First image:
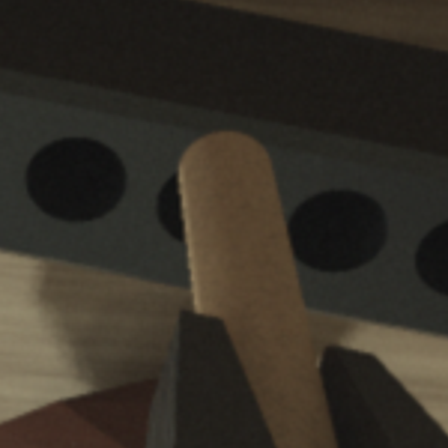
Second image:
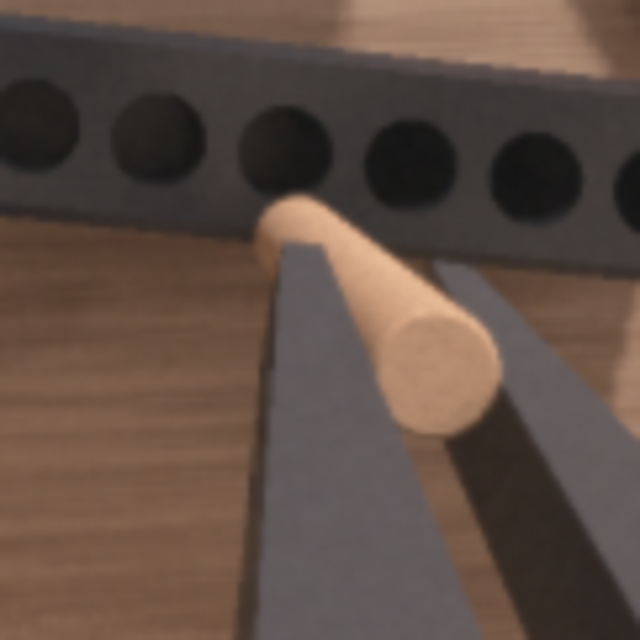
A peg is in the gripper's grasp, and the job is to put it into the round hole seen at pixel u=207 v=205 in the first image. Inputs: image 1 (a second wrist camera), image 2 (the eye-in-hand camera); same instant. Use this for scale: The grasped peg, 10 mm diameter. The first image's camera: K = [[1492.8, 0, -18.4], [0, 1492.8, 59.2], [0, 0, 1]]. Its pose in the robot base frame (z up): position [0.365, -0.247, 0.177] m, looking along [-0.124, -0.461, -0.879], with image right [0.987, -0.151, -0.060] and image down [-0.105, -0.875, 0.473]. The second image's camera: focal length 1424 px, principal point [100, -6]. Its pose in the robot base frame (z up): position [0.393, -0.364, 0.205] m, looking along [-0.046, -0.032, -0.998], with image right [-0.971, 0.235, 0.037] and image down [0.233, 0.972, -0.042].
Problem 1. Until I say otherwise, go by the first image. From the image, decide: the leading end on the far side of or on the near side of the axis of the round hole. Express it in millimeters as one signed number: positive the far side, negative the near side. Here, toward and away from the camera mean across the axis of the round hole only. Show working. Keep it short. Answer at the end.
Leading end at [224, 169], round hole at [207, 205]
Gap along the axis ≈ 7.2 mm
Pushed straight in, it lands at [219, 135]
Its miss has a component of 68.4 px to the near side
Scale that way ≈ 7.35 px/mm
Offset = 68.4 / 7.35 = 9.3 mm
=> -9.3
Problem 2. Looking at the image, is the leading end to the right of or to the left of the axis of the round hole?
right
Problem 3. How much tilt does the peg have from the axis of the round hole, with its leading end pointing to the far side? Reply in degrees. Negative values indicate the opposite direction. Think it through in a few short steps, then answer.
If it were straight, the peg would be seen about 33° from end-on
It's seen about 31° from end-on
Its rear end leans 33 - 31 = 2° to the near side, so its leading end points to the far side
=> 2
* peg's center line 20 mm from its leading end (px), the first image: [243, 273]
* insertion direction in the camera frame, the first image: [0.06, -0.47, 0.88]
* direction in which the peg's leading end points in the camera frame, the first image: [0.06, -0.44, 0.90]
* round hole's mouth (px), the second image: [285, 153]
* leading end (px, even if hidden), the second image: [296, 240]
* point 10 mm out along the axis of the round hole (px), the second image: [299, 159]
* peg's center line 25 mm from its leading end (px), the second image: [340, 282]
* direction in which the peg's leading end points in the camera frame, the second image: [-0.04, 0.00, 1.00]
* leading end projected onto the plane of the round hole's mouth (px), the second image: [286, 232]
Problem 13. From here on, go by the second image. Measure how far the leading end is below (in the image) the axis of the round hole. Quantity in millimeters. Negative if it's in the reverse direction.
9.7
